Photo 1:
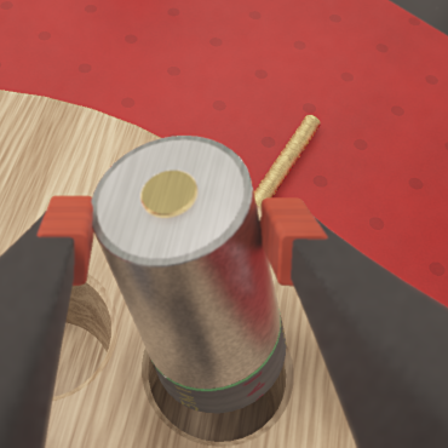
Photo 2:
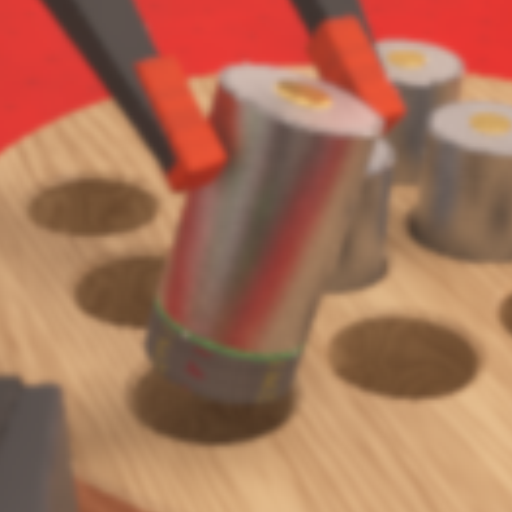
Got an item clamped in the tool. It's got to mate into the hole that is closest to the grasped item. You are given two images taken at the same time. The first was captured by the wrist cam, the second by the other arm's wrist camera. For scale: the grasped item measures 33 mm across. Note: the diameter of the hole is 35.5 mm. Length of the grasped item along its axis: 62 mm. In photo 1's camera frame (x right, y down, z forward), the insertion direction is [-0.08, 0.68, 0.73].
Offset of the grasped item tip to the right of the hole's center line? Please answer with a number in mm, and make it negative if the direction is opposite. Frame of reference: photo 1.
-0.4

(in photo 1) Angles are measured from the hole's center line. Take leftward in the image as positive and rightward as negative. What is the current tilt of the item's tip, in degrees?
-15°

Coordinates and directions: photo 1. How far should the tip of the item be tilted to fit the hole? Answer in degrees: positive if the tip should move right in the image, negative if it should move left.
-15°
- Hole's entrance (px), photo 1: (218, 368)
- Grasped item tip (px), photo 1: (220, 349)
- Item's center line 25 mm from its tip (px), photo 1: (202, 294)
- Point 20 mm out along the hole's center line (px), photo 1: (225, 331)
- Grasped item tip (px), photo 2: (218, 361)
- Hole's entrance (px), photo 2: (214, 390)
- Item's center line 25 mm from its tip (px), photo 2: (250, 260)
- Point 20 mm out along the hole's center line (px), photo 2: (215, 313)
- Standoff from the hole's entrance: 8.3 mm
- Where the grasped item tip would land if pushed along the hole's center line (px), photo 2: (217, 392)
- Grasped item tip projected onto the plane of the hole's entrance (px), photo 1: (217, 363)

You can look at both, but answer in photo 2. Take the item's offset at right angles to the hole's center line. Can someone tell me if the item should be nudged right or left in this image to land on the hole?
It should be nudged left.

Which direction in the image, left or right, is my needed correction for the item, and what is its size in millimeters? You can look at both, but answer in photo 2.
Left, 0.8 mm

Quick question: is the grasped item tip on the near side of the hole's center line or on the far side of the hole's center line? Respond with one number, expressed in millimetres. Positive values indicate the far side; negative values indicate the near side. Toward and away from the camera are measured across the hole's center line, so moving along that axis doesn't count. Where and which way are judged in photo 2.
-0.9
